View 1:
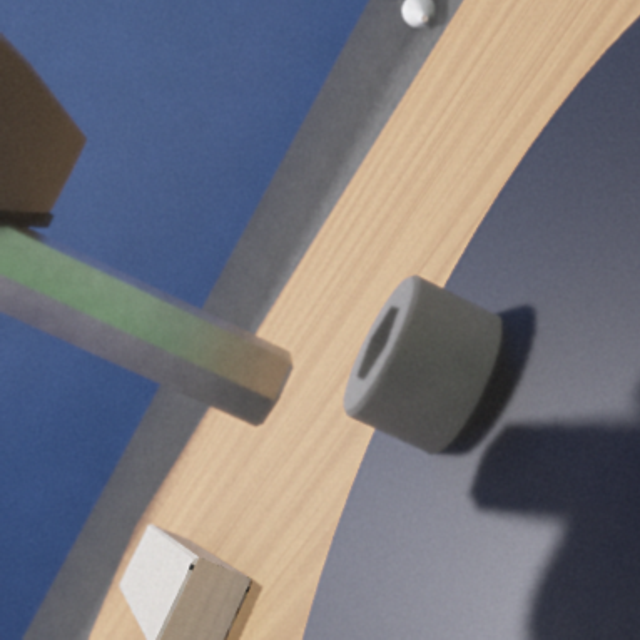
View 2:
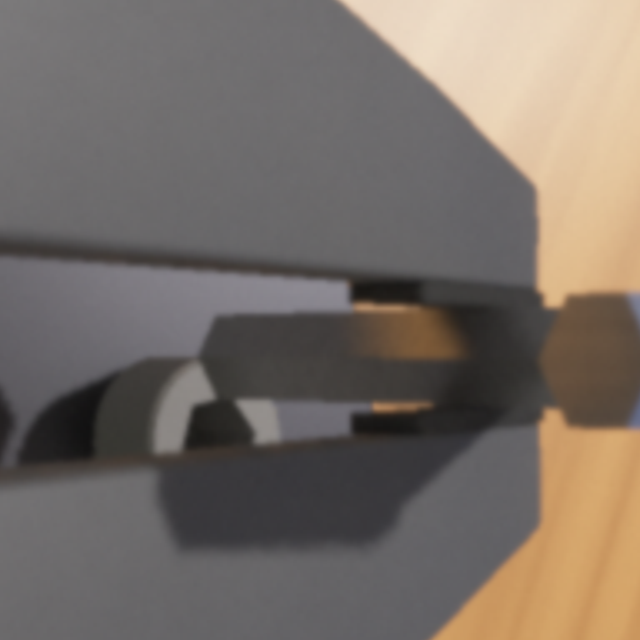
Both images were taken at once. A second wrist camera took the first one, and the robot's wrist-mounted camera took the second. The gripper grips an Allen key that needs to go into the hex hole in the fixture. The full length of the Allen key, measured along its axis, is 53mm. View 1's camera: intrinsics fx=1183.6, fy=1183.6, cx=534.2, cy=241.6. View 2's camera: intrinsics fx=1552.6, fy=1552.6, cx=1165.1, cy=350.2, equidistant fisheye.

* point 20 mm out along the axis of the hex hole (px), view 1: (149, 232)
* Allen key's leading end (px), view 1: (277, 390)
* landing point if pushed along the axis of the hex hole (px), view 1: (344, 421)
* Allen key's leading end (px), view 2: (230, 356)
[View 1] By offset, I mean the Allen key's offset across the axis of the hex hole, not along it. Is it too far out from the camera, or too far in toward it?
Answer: Too far in toward the camera, 1.7 mm.
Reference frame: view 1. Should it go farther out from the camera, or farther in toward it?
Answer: Farther out from the camera, 1.7 mm.
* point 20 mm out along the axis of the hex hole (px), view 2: (392, 453)
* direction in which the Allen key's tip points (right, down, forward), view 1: [0.85, 0.45, 0.27]
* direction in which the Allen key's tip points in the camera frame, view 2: [-0.95, 0.00, 0.32]
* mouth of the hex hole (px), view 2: (218, 443)
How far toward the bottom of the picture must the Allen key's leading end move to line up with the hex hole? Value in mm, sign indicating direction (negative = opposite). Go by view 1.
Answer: -6.8
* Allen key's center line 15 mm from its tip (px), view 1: (97, 307)
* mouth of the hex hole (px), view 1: (377, 342)
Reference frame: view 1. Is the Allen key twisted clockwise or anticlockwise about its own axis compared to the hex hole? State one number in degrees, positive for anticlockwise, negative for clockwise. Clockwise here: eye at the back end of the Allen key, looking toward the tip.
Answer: -10
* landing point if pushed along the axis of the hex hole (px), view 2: (185, 356)
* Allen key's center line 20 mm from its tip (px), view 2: (417, 357)
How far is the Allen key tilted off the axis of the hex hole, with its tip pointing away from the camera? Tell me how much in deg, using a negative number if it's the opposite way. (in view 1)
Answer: 0
